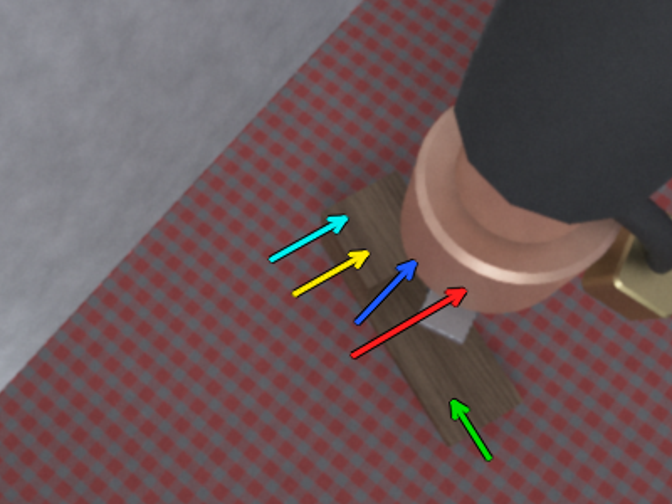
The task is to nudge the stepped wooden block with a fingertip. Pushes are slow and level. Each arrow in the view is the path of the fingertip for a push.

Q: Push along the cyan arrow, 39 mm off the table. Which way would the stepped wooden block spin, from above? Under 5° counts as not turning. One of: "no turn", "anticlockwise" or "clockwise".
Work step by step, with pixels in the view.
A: The push goes from (271, 259) to (344, 218).
In the view, it goes mostly right.
The center of mass is at (398, 279). Projected to the push's height, it's at (402, 270).
The push's line passes above the center of mass.
Pushing right, above the center of mass, turns it clockwise.
Answer: clockwise
